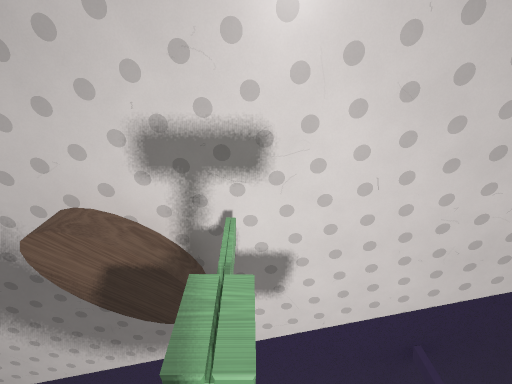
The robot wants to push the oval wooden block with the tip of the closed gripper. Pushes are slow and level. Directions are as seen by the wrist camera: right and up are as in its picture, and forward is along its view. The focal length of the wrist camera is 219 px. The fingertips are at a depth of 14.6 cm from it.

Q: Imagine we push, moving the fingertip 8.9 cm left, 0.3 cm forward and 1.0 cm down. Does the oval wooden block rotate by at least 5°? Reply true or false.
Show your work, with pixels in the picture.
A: The push goes from [231, 231] to [102, 244].
In the picture, it goes mostly left.
The center of mass is at [130, 270]. Projected to the push's height, it's at [126, 277].
The push's line passes above the center of mass.
Pushing left, above the center of mass, turns it counterclockwise.
Answer: true

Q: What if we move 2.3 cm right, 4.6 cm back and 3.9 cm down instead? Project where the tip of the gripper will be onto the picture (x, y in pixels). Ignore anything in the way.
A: [269, 335]

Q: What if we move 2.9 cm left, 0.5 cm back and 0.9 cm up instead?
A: [185, 218]
